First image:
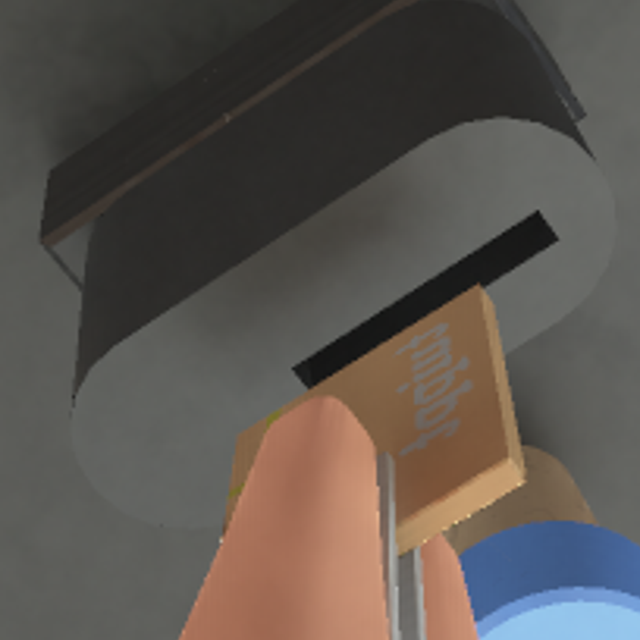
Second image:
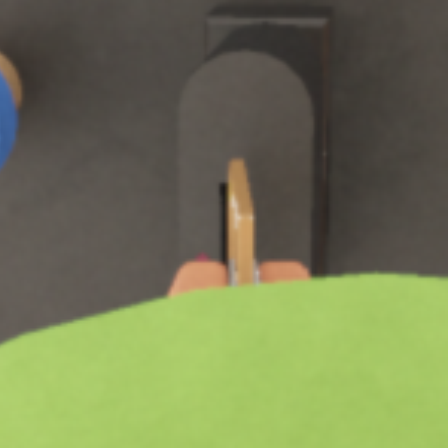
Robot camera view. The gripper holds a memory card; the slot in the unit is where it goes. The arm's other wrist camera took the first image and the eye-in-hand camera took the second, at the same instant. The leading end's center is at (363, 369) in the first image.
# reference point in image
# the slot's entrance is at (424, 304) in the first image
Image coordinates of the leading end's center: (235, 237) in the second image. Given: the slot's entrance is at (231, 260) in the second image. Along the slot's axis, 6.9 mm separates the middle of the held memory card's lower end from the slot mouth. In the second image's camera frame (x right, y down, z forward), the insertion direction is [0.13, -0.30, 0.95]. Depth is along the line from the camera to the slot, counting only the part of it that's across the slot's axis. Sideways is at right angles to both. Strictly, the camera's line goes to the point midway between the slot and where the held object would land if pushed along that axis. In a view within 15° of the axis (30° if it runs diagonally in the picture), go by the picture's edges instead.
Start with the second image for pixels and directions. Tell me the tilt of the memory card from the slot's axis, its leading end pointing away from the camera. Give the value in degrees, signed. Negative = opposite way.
+4

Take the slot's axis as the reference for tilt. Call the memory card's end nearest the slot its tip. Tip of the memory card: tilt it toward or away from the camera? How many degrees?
Toward, 4°

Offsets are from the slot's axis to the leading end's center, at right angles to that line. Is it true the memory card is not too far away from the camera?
Yes

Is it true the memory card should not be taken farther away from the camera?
No

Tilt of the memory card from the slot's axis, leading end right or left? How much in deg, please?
8° left

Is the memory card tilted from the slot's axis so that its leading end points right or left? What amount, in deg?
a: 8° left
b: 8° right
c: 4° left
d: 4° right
a
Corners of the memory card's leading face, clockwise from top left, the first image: (237, 434), (478, 282), (493, 302), (252, 453)
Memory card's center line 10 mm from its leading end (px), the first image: (363, 420)
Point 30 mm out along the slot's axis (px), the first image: (480, 504)
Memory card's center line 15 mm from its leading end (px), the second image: (239, 266)
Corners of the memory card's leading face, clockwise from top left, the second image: (229, 160), (243, 160), (242, 311), (228, 311)
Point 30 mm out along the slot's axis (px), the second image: (205, 327)
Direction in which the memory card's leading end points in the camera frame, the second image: [-0.02, -0.28, 0.96]
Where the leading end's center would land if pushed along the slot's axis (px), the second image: (241, 224)
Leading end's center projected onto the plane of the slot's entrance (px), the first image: (355, 329)
